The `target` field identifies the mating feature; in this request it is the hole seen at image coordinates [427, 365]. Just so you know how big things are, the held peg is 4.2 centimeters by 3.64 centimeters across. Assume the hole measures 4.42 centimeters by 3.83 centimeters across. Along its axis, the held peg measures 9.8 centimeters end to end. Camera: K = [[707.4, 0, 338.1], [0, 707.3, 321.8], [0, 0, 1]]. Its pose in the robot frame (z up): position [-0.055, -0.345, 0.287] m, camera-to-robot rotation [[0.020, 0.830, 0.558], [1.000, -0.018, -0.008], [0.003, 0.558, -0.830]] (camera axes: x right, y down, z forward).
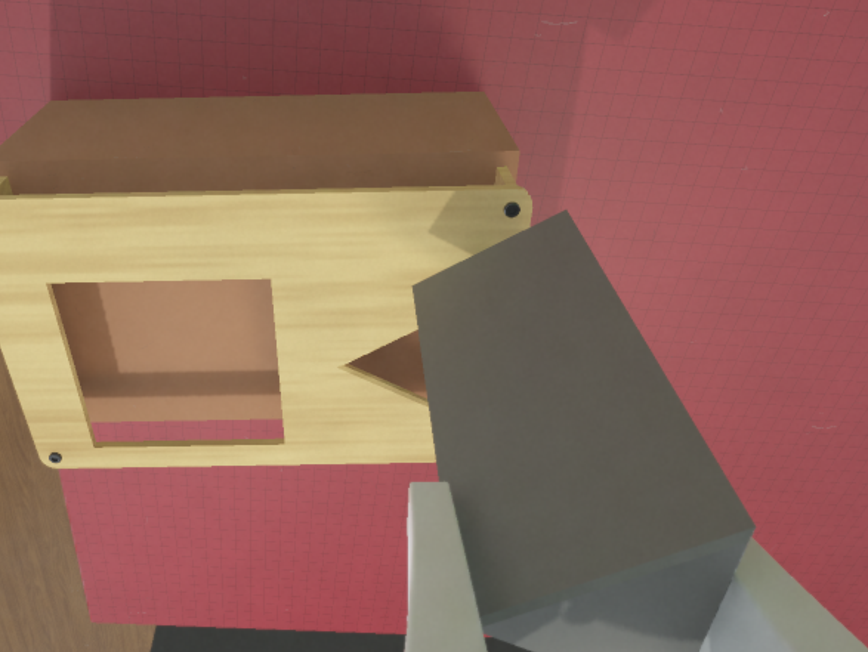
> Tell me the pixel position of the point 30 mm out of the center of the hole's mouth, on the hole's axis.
[439, 434]

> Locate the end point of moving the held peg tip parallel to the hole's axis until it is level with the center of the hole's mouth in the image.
[496, 258]

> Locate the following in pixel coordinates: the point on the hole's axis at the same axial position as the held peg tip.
[432, 393]

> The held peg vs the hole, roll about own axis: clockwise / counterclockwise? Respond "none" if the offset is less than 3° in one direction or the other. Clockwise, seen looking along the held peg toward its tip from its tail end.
none

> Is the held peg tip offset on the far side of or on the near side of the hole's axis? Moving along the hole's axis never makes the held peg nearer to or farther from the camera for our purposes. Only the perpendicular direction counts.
near side

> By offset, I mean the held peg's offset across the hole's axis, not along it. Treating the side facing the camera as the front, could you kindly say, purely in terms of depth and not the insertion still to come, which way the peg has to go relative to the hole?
Toward the back

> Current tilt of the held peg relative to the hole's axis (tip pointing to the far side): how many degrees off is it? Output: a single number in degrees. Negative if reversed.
0

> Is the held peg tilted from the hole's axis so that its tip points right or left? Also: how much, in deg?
right, 1°

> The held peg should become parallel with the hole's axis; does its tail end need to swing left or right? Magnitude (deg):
right, 1°

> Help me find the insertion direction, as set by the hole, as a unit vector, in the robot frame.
[0.00, 0.00, -1.00]

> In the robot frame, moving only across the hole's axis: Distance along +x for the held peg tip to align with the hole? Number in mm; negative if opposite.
37

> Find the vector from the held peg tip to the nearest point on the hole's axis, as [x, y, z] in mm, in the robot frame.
[36.5, -17.0, 0.0]

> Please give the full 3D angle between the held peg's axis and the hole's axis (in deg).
1°
